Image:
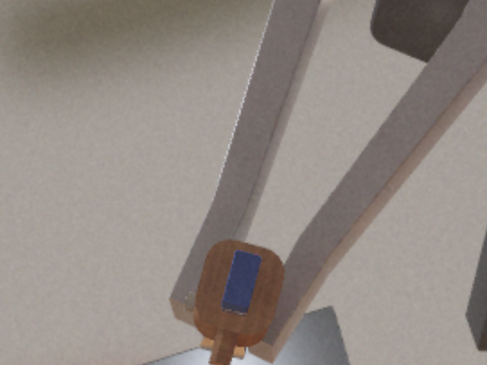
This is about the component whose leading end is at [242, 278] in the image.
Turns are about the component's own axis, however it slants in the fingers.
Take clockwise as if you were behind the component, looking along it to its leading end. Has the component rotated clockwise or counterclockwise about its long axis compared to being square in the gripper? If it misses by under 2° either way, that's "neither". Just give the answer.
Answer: clockwise
